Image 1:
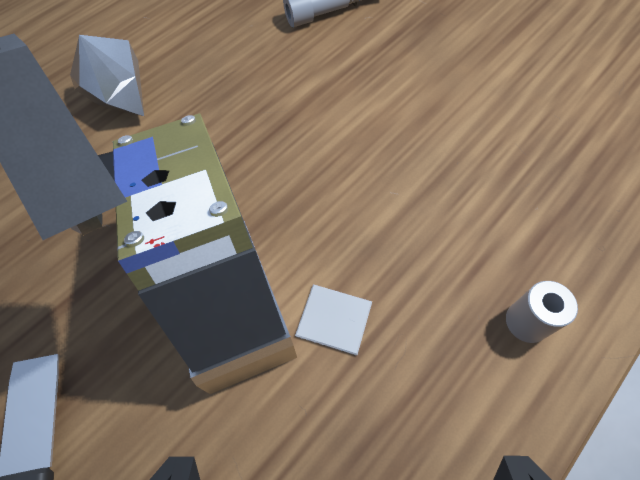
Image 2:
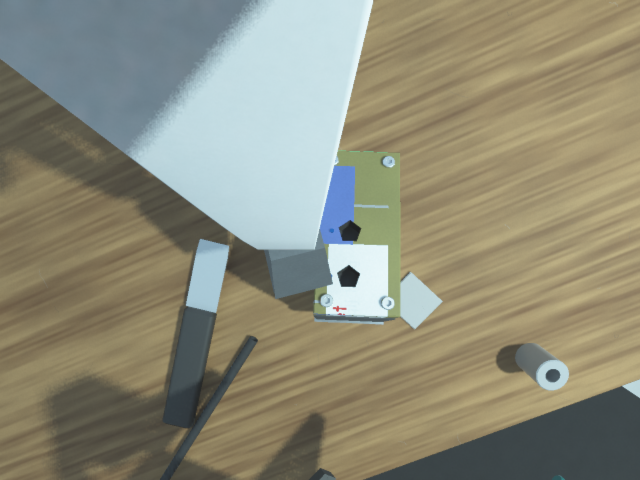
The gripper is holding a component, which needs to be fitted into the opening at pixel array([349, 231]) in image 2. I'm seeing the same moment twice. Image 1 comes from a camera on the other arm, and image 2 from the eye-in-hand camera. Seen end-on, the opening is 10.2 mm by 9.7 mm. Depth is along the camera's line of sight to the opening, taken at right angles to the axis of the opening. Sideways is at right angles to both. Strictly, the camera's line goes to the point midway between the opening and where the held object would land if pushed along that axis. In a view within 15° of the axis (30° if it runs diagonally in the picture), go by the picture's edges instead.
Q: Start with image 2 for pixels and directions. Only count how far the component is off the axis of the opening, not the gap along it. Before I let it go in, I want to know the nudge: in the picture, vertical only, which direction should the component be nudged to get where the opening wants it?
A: Up
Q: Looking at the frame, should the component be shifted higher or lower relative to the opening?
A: Higher
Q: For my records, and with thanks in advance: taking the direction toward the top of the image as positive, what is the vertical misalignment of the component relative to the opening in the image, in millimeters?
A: -14.8 mm
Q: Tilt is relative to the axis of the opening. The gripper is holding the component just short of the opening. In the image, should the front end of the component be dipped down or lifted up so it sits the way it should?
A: up
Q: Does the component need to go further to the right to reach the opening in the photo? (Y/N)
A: Y
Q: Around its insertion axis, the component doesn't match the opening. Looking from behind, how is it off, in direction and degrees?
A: Counter-clockwise by 17°
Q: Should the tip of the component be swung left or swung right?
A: It should be swung right.
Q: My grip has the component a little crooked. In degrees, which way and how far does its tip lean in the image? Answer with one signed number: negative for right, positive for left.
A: 3°
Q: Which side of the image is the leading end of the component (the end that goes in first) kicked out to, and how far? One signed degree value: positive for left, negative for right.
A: 3°
